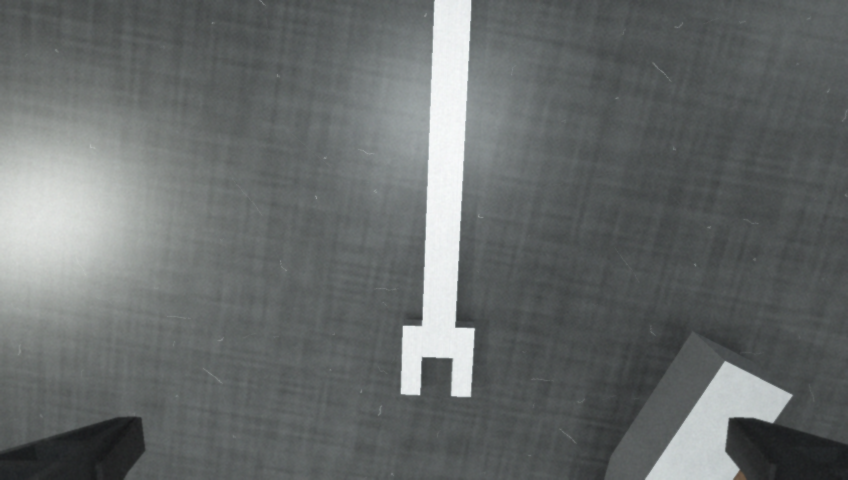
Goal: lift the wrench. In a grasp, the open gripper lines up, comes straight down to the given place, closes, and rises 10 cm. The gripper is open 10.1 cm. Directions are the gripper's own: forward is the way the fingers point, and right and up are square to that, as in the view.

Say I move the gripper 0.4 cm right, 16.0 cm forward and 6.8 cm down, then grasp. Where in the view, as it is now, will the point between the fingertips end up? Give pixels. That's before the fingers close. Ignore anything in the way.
(443, 380)

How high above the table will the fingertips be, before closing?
0.5 cm

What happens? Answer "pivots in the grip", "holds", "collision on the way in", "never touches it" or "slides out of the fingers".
holds
